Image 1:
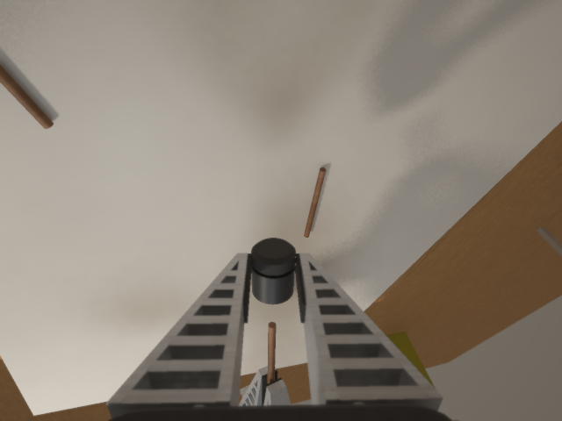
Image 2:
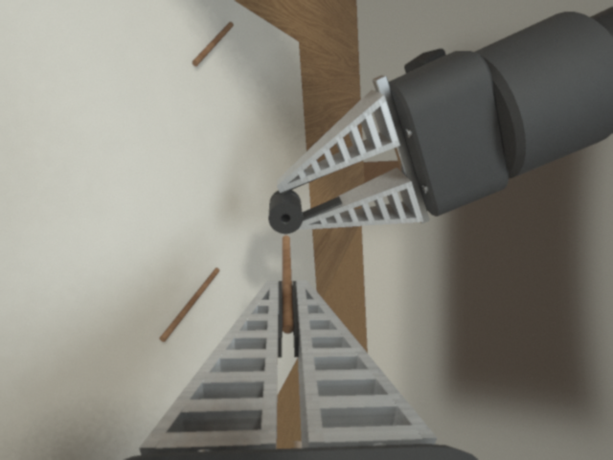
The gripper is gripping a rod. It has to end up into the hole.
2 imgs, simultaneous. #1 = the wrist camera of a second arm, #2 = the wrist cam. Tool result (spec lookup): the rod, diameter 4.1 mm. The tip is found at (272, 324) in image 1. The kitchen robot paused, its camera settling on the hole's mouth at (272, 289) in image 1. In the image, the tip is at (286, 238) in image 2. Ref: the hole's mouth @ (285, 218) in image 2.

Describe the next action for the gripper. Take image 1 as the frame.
It's lined up and straight, so slide it straight in.
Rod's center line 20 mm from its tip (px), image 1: (271, 351)
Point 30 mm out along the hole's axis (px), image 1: (271, 333)
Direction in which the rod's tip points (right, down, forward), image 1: [0.03, -0.88, -0.48]
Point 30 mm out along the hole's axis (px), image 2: (286, 244)
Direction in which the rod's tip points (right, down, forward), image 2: [-0.06, -0.46, 0.89]
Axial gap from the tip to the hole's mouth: 23.7 mm
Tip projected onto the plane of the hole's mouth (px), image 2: (285, 218)
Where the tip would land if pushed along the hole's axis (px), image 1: (272, 289)
